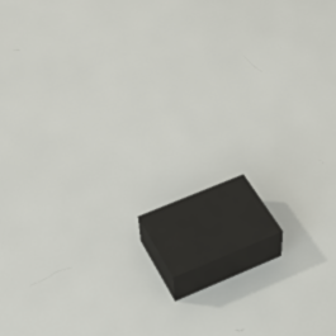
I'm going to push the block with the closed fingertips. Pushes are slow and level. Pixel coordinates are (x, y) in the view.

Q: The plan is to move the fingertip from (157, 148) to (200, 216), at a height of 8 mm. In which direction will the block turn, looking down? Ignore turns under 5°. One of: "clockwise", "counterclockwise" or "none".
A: none
